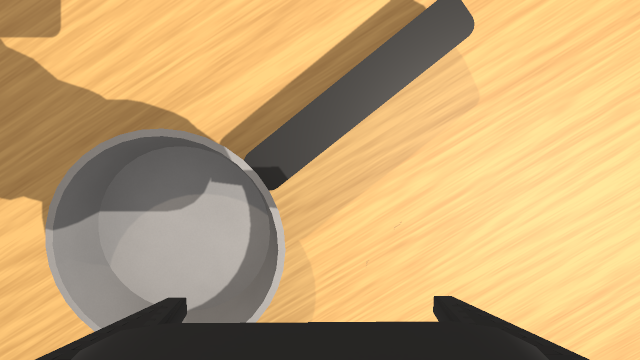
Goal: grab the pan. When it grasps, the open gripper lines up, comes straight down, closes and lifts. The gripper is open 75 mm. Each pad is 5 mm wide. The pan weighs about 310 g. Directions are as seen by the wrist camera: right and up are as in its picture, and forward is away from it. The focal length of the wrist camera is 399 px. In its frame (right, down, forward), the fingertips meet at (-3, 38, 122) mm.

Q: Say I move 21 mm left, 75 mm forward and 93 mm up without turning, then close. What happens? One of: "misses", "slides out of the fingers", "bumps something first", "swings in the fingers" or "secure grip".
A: bumps something first

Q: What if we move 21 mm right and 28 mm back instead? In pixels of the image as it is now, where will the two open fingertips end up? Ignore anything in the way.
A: (239, 343) and (557, 341)

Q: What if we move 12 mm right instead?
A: (226, 305) and (471, 303)
